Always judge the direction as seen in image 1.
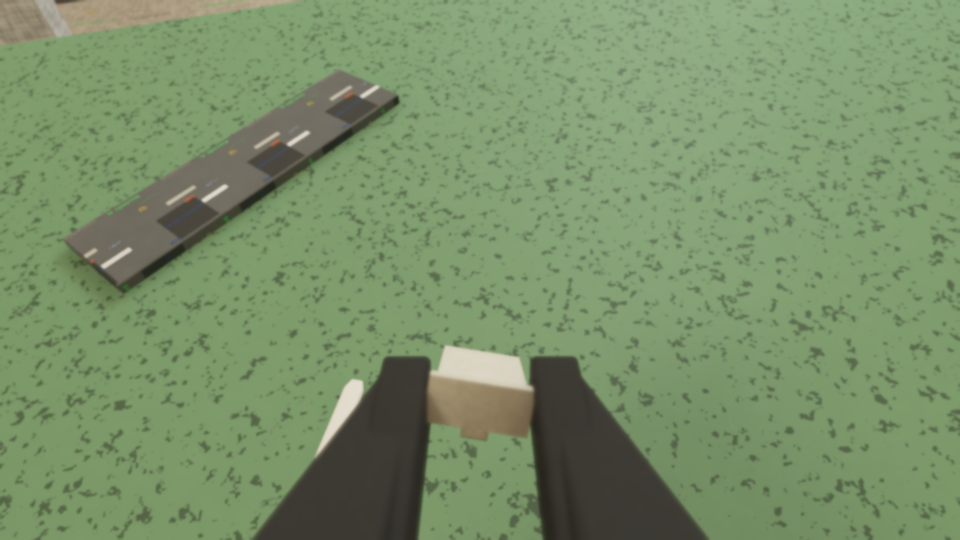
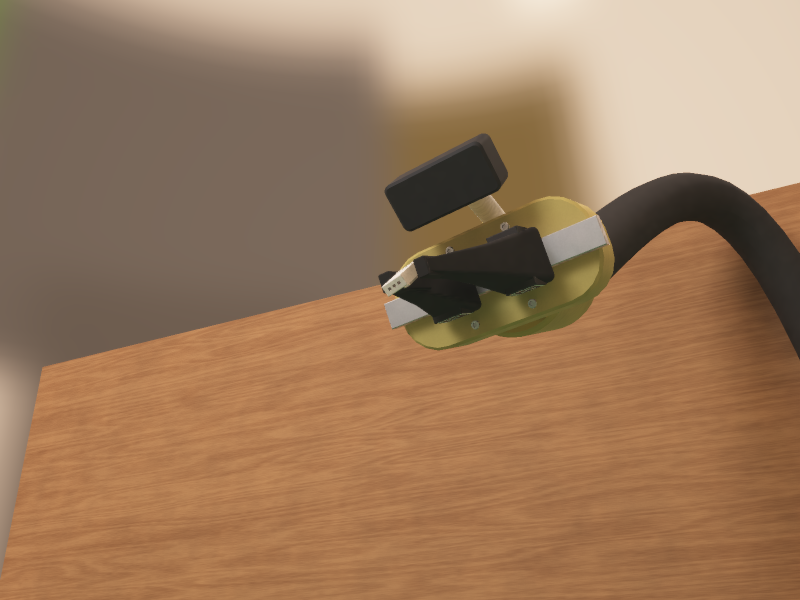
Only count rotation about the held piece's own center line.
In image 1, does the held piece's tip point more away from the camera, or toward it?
Away
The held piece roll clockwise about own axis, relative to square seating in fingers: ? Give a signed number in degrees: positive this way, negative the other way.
9
